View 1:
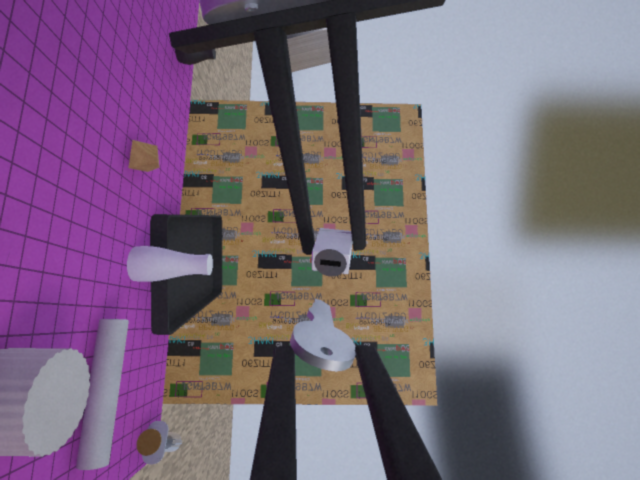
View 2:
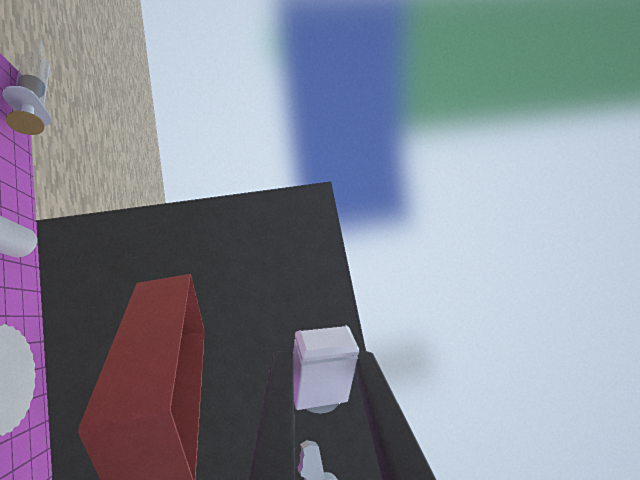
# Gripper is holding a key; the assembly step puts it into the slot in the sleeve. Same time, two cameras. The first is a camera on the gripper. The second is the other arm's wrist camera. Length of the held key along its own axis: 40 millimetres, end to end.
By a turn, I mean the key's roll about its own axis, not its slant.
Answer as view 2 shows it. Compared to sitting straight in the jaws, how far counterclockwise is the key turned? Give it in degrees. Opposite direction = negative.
16
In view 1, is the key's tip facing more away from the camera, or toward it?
away
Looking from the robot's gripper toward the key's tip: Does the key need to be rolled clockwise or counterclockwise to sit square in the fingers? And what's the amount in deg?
counterclockwise, 16°
